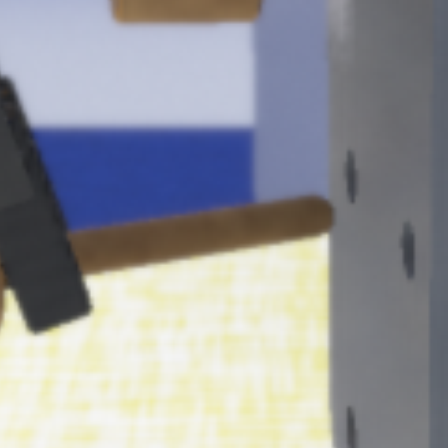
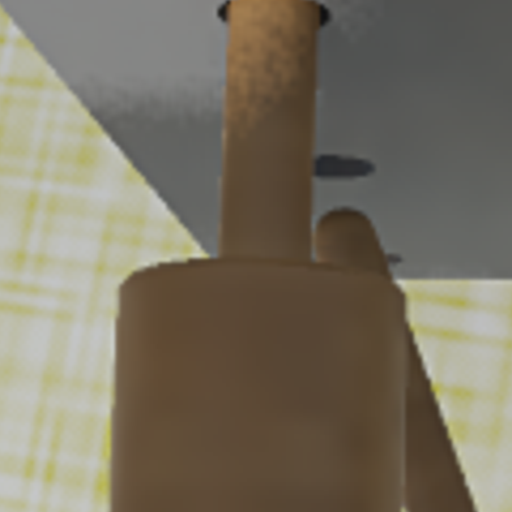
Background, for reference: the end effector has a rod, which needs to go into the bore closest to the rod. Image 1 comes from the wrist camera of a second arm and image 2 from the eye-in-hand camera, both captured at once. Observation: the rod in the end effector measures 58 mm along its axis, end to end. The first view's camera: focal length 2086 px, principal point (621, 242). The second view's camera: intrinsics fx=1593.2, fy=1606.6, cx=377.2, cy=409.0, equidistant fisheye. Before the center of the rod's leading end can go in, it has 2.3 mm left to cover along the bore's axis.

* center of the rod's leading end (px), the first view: (331, 213)
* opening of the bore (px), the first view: (351, 176)
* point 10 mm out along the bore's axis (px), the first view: (266, 180)
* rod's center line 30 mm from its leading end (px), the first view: (97, 250)
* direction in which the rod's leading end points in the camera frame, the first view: [0.78, -0.15, 0.61]
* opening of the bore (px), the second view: (333, 167)
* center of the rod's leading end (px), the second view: (333, 211)
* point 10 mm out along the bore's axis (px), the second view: (329, 296)
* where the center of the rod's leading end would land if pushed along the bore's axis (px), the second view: (334, 182)
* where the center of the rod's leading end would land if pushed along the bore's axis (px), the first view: (350, 212)
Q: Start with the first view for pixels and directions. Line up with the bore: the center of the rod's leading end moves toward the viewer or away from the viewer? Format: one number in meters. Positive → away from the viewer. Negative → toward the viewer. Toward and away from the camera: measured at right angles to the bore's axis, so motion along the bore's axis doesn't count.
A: -0.002
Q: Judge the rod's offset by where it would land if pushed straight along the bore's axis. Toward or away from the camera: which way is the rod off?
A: Away from the camera
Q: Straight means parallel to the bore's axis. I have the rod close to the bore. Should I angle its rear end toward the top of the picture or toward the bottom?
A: Top
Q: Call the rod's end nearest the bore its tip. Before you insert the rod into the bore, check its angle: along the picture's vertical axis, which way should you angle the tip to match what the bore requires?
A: Down
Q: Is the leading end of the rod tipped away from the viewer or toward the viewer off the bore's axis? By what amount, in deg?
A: away, 20°
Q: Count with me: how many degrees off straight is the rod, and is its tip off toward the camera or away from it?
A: 20 degrees, away from the camera.
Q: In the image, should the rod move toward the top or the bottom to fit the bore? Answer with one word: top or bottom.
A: top
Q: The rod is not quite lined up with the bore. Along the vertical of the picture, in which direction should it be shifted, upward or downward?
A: Upward
